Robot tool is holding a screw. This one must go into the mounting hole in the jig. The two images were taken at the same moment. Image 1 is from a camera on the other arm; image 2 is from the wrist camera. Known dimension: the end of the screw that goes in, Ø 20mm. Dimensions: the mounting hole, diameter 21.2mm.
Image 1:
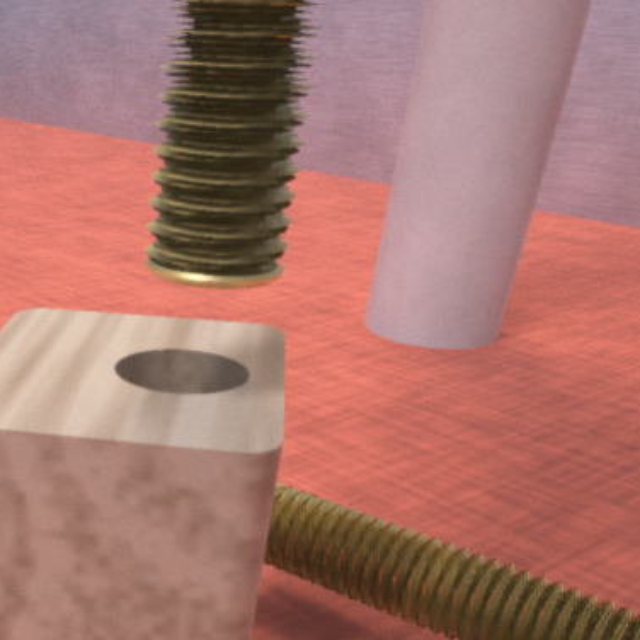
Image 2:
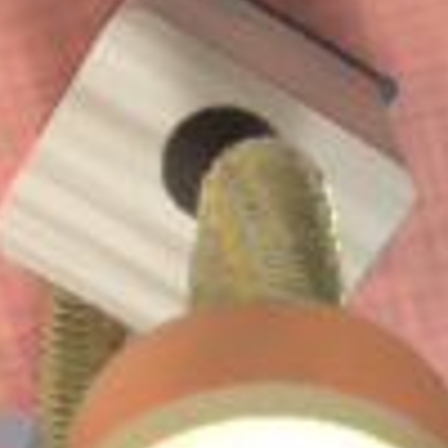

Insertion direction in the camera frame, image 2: [0.00, -0.50, 0.86]
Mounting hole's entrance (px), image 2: (224,166)
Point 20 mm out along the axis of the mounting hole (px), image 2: (220,202)
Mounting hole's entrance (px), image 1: (181,370)

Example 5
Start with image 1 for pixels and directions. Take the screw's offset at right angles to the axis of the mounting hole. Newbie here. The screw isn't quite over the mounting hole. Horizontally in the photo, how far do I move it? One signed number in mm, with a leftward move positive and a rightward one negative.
+3 mm

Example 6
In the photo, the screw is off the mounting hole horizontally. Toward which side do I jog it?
The left side

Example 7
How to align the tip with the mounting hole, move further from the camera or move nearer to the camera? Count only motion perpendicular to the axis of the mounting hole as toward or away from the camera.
Further

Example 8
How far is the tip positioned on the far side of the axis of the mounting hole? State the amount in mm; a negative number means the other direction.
-6
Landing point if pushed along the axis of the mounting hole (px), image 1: (200,384)
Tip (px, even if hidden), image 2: (264,197)
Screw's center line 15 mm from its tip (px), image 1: (226,155)
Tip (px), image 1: (212,272)
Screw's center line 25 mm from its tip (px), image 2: (265,249)
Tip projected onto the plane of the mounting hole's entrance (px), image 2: (264,168)
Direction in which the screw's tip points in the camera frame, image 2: [-0.01, -0.49, 0.87]

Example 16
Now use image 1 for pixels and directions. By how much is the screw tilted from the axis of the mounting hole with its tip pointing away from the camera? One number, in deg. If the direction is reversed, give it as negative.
0
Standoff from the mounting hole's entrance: 16 mm
